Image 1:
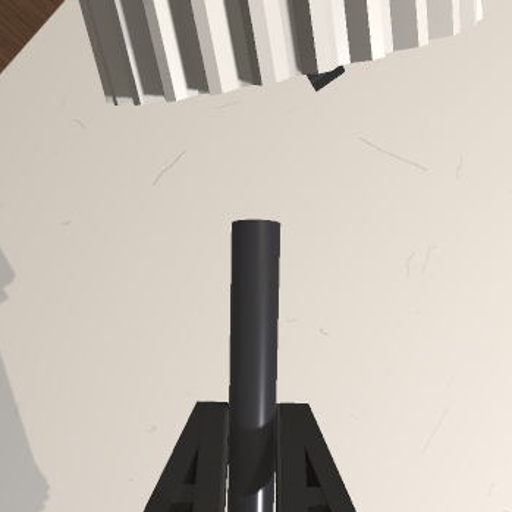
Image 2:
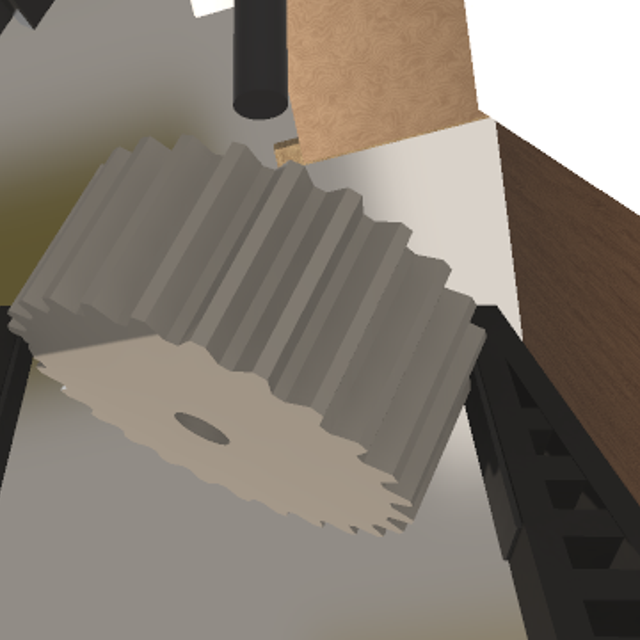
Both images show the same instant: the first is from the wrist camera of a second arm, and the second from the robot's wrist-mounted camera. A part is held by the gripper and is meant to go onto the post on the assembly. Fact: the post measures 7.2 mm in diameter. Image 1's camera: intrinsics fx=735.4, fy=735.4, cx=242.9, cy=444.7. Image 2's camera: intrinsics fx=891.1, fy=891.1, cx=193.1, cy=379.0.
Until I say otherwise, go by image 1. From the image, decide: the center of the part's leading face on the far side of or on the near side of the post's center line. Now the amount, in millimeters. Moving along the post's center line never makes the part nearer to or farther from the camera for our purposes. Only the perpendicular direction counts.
Far side, 1.4 mm
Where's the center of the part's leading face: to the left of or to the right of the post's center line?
Right
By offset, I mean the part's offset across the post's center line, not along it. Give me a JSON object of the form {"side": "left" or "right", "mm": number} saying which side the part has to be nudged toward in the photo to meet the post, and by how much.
{"side": "left", "mm": 4.0}
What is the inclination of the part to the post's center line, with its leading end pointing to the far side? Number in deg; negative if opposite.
24.1
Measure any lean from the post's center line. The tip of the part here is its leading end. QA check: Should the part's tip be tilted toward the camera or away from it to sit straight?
The tip should be tilted 24.1° toward the camera.
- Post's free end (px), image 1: (256, 223)
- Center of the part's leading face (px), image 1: (287, 57)
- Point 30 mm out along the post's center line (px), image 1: (260, 2)
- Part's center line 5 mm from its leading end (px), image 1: (281, 18)
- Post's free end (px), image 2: (260, 105)
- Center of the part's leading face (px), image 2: (279, 282)
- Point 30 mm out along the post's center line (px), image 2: (261, 324)
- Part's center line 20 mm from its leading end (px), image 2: (208, 416)
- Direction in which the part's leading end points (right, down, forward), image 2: [0.46, -0.84, 0.30]
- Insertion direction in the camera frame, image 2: [0.02, -0.97, 0.25]
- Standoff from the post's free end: 23.3 mm
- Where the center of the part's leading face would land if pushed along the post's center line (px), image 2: (277, 119)
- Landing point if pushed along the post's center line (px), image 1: (282, 225)
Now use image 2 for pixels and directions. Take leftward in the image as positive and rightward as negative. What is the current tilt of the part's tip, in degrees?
-25.7°
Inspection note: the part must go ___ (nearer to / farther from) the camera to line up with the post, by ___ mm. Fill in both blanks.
Nearer to, 3.6 mm
